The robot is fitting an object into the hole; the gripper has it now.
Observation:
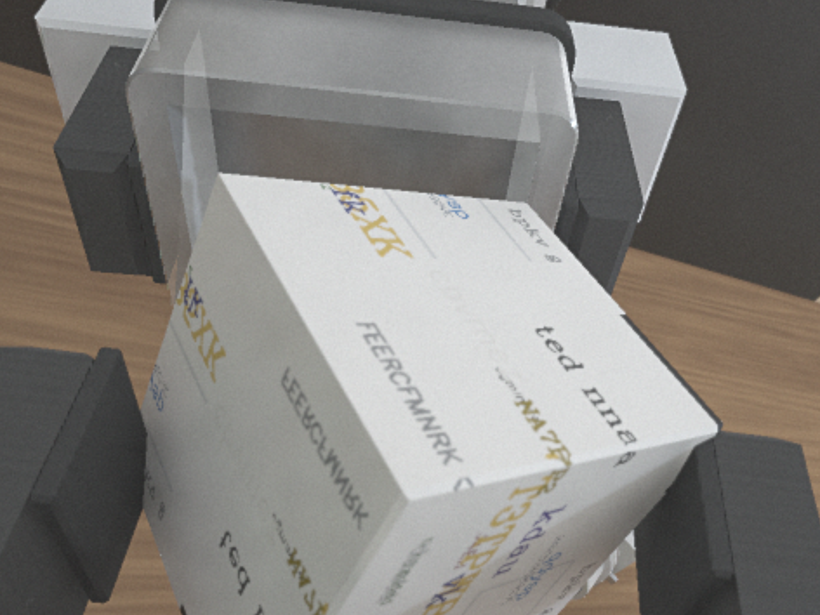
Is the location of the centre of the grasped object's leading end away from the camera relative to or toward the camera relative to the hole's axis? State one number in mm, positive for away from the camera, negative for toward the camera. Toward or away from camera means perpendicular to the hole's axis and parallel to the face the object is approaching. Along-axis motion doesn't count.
-2.4
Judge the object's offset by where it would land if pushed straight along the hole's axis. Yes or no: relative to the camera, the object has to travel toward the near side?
No
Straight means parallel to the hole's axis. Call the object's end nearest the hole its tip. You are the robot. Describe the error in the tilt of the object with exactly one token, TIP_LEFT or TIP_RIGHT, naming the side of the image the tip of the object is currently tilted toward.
TIP_LEFT
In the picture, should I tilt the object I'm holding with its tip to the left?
No
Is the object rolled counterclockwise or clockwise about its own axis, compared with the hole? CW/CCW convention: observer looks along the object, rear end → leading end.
clockwise
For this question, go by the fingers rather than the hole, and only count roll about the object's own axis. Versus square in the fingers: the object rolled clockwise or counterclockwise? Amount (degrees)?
clockwise, 22 degrees
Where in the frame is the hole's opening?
(354, 258)
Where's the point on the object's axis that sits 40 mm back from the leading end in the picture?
(486, 582)
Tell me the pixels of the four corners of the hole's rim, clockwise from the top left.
(166, 104), (540, 142), (489, 369), (209, 349)
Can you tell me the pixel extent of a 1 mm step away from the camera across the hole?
5.0
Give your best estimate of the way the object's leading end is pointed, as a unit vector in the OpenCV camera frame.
[-0.51, -0.68, 0.53]
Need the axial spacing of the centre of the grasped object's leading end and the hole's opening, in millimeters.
15.2 mm
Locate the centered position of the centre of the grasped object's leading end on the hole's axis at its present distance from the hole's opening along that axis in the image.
(344, 337)
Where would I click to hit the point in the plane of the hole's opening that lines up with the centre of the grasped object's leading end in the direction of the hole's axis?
(341, 244)
